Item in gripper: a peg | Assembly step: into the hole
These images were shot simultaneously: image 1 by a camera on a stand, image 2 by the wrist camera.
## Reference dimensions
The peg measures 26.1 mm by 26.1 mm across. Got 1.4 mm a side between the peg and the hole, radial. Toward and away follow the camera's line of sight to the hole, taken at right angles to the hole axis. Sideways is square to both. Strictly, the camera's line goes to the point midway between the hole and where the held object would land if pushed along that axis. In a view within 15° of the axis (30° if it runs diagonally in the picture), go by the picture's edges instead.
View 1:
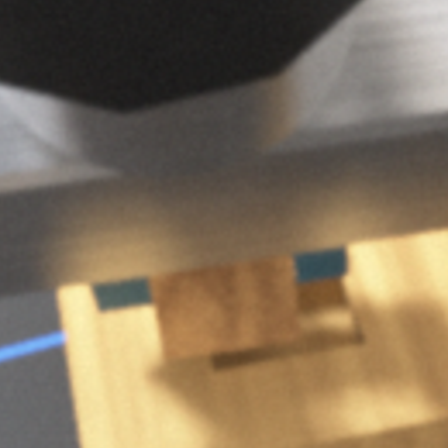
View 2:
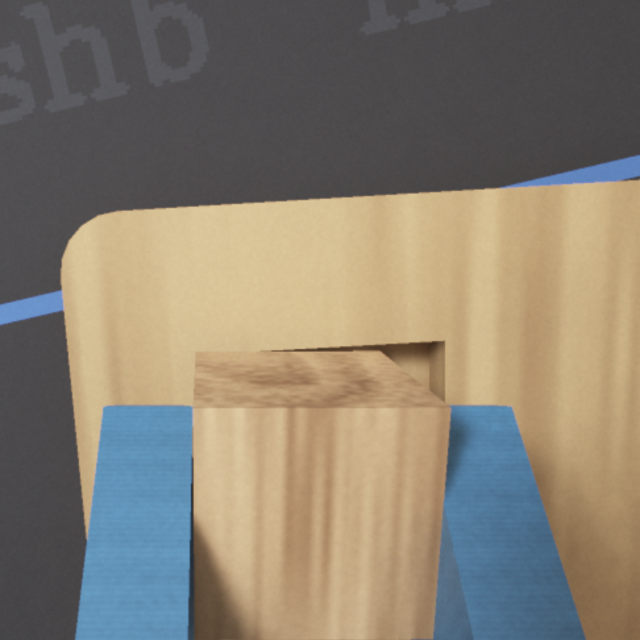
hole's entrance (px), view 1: (279, 316)
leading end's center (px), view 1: (228, 311)
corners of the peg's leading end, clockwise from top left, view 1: (155, 283), (289, 264), (302, 340), (163, 360)
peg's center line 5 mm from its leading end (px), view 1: (224, 290)
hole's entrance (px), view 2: (347, 442)
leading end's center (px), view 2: (285, 440)
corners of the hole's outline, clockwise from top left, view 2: (245, 352), (445, 340), (444, 528), (255, 539)
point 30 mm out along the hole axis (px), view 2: (391, 510)
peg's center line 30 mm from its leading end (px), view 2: (313, 517)
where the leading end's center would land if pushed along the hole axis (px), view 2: (284, 436)
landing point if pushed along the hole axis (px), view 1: (229, 321)
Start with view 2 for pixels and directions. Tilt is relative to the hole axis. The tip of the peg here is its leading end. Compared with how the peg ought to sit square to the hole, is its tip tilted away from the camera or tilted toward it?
Toward it
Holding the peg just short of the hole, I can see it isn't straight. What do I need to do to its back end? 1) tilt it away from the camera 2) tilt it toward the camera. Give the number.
2
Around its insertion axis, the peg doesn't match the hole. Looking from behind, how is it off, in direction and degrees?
Clockwise by 3°
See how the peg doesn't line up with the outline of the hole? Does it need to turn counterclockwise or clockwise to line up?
counterclockwise
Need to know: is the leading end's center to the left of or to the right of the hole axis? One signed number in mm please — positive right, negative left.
-7.9
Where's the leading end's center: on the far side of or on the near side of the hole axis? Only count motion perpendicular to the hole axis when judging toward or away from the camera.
near side
